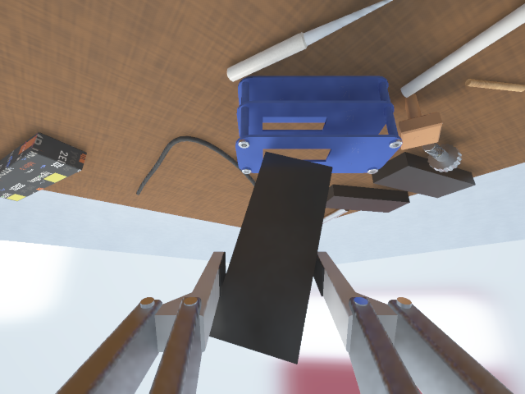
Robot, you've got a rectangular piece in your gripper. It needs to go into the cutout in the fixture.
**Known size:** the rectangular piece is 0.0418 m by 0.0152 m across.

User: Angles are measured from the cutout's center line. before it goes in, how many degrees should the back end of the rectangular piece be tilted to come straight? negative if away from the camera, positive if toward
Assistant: -6.4°

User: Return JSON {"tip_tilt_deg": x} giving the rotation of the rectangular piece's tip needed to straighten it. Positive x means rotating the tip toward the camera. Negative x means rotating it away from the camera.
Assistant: {"tip_tilt_deg": 6.4}

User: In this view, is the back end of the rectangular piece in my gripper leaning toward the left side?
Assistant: Yes

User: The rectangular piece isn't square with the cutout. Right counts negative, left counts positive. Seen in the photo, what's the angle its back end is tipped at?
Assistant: 14.6°

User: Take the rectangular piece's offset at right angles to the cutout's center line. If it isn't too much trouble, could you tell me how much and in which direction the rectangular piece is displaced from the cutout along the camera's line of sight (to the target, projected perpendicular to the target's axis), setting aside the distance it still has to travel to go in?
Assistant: 2 mm away from the camera

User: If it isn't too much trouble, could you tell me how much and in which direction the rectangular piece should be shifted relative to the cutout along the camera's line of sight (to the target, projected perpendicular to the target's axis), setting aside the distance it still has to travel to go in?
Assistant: 2 mm toward the camera
